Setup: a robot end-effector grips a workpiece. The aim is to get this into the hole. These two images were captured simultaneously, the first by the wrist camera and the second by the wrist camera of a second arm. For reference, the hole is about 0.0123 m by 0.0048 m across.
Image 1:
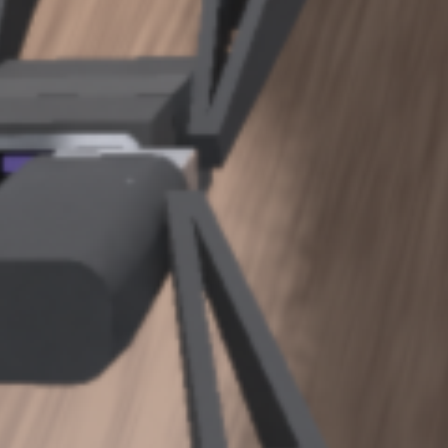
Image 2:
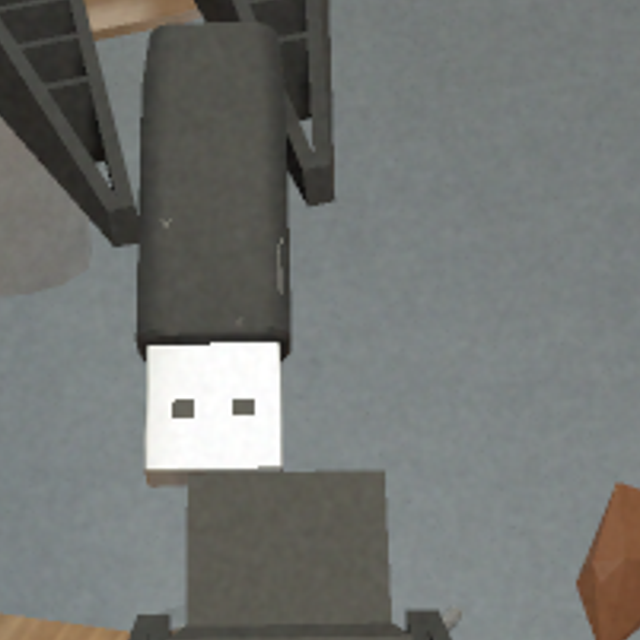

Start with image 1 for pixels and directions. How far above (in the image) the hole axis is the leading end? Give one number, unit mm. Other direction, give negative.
0.5

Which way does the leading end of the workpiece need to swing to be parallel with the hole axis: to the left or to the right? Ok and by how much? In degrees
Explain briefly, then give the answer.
Leading end at (126, 176)
30 mm back along its center line: (58, 262)
If it were straight, that would be at (56, 266)
The difference has a component of 1.9 px to the right
At about 14.07 px/mm, that's 1.9 / 14.07 = 0.1 mm
Its back end leans asin(0.1 / 30) = 0° that way
Answer: 0°

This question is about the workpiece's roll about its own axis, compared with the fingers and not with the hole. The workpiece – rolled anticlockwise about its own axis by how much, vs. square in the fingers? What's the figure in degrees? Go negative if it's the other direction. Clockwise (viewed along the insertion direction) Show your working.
Across its leading end, its midline runs from (56, 177) to (197, 175)
Square in the fingers, that would run from (56, 176) to (197, 175)
So it's rolled about 0°
Answer: 0
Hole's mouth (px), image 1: (56, 176)
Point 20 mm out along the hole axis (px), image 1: (4, 232)
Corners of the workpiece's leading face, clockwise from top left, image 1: (55, 150), (195, 148), (199, 202), (58, 203)
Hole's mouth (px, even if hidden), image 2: (286, 489)
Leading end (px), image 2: (214, 478)
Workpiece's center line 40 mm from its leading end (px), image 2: (213, 89)
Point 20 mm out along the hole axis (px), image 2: (282, 282)
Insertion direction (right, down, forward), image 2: [0.02, 0.87, -0.50]
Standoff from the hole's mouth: 1.0 mm
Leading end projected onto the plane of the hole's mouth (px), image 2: (214, 489)
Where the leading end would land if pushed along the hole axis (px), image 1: (128, 173)

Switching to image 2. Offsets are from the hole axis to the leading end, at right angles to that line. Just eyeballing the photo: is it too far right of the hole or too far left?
It's too far left.

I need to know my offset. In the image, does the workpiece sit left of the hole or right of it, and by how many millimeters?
Left of it, 6.2 mm

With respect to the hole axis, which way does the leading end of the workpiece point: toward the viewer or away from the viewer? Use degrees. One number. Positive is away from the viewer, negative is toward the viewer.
0
